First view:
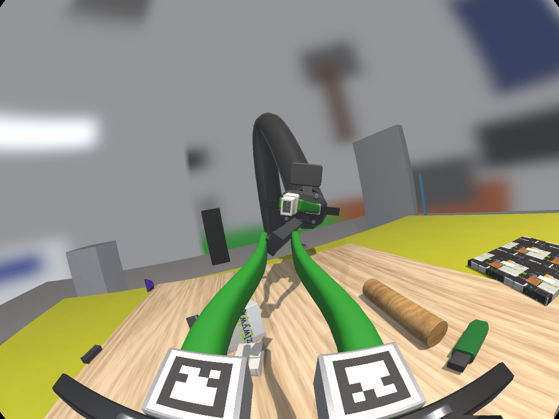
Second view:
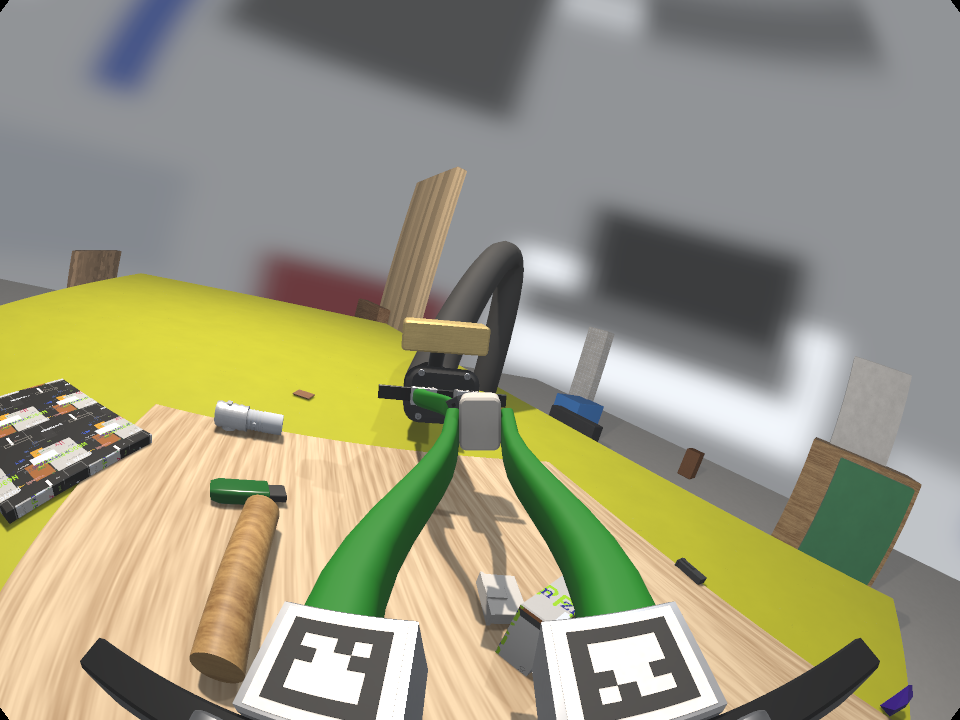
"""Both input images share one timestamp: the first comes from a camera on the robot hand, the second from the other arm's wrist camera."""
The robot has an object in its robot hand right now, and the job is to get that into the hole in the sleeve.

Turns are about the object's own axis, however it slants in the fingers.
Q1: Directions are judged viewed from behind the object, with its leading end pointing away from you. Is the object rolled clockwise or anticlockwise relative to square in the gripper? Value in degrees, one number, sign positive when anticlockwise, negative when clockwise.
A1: -30

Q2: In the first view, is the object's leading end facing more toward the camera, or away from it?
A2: Away

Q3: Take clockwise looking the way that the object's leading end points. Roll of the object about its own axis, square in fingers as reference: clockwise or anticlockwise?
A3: Clockwise
